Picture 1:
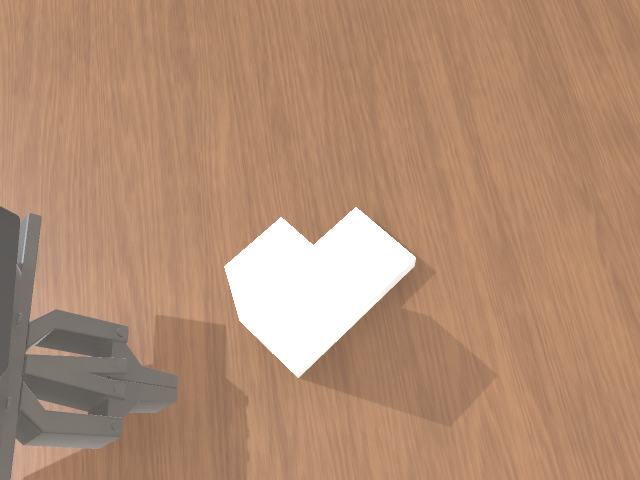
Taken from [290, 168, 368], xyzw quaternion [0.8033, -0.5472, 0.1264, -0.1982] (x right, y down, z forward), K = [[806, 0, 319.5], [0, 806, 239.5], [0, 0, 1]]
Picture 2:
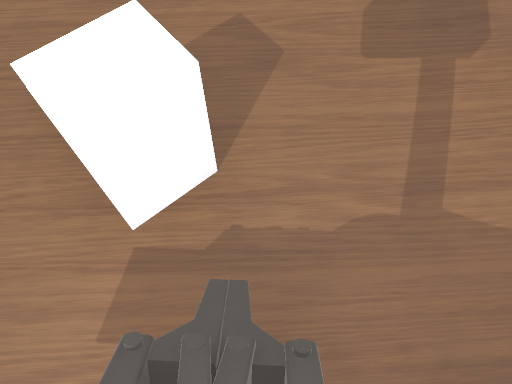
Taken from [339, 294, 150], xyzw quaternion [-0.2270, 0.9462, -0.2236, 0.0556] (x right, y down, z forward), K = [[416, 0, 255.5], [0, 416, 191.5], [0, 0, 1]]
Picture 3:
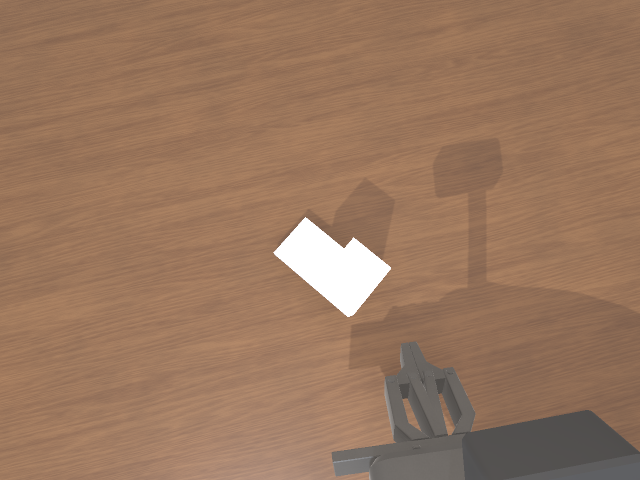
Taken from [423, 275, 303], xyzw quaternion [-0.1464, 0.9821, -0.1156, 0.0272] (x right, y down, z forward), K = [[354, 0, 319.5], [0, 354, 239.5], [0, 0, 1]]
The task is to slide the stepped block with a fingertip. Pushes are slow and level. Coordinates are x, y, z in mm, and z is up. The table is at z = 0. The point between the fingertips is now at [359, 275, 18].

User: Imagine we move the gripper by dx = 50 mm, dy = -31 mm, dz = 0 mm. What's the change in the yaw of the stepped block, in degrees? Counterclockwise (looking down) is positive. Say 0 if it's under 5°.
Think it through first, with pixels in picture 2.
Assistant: The push goes from [228, 306] to [149, 166].
In picture 2, it goes mostly up.
The center of mass is at [125, 122]. Projected to the push's height, it's at [131, 134].
The push's line passes through the center of mass.
Pushing up, through the center of mass, slides it with almost no turn.
Answer: 0
